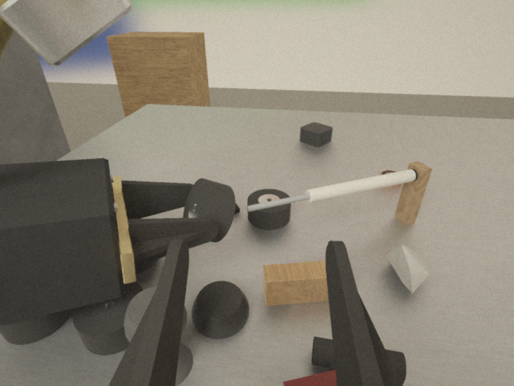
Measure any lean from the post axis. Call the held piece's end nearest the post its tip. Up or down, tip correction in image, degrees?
Up 22°
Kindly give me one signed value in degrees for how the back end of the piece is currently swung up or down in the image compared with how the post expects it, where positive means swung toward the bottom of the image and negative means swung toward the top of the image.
-22°
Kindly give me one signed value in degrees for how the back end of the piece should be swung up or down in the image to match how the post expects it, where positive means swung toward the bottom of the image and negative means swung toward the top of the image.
+22°
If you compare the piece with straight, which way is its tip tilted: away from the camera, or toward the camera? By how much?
Away from the camera, 18 degrees
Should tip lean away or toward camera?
toward
